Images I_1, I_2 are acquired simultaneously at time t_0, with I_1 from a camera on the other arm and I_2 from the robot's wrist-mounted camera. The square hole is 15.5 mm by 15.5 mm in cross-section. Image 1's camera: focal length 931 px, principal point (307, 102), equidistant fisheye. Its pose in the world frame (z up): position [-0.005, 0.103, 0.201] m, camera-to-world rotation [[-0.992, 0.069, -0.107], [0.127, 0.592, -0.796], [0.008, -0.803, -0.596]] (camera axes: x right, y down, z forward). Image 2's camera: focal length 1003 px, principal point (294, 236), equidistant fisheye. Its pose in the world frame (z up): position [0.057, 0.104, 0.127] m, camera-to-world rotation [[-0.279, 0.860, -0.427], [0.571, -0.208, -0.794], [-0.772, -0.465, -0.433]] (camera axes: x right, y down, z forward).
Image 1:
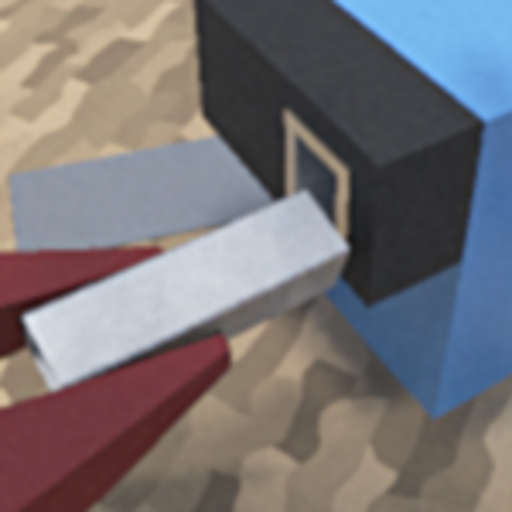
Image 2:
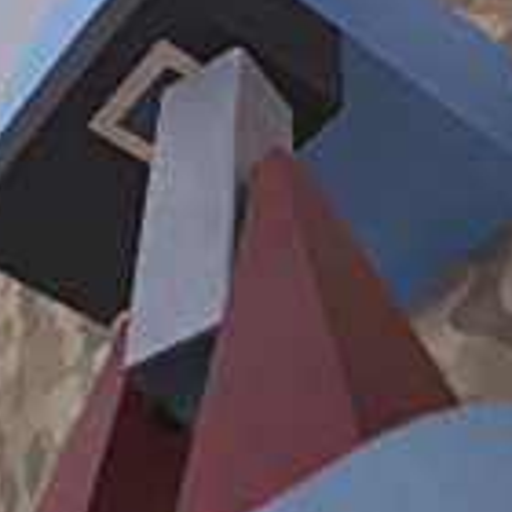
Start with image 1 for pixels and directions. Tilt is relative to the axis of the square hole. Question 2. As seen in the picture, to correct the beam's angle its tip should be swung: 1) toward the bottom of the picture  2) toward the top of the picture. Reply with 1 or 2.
1
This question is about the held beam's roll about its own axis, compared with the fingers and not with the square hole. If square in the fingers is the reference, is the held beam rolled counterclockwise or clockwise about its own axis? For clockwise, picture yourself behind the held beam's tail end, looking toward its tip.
Clockwise
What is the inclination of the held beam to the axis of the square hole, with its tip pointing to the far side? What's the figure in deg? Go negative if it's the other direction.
+2
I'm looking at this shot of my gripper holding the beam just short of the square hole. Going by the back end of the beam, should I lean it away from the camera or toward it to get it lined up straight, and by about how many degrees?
Away from the camera, 2°
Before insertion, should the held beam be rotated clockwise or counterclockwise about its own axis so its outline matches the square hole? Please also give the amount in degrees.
Counterclockwise, 17°
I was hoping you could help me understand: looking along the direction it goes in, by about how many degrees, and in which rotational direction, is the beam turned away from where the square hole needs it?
17° clockwise
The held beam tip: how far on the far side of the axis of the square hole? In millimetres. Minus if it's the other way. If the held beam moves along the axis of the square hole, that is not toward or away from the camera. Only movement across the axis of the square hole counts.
-7
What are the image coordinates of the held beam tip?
(318, 239)
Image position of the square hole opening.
(315, 183)
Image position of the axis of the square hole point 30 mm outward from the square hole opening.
(177, 238)
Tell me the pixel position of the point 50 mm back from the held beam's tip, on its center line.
(75, 354)
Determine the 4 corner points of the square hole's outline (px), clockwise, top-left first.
(294, 131), (337, 175), (335, 234), (294, 189)
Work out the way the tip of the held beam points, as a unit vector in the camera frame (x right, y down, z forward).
[0.82, -0.34, 0.47]
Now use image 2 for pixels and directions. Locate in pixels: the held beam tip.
(227, 103)
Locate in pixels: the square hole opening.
(178, 118)
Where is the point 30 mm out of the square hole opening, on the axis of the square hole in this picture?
(157, 246)
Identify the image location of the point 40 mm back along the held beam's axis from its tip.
(217, 284)
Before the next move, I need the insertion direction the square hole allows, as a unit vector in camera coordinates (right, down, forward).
[0.02, -0.70, 0.72]
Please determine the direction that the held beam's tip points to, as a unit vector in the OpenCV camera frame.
[-0.02, -0.66, 0.75]
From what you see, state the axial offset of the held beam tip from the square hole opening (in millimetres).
7 mm
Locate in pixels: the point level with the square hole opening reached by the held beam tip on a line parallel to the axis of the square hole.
(230, 77)
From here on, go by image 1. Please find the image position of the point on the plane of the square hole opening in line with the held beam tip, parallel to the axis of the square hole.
(349, 225)
